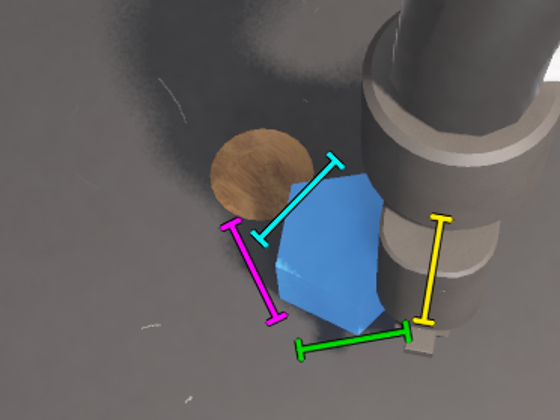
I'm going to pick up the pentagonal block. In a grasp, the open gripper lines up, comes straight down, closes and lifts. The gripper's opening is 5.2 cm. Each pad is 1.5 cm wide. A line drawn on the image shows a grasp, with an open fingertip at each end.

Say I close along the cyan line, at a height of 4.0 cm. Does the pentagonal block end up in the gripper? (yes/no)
no
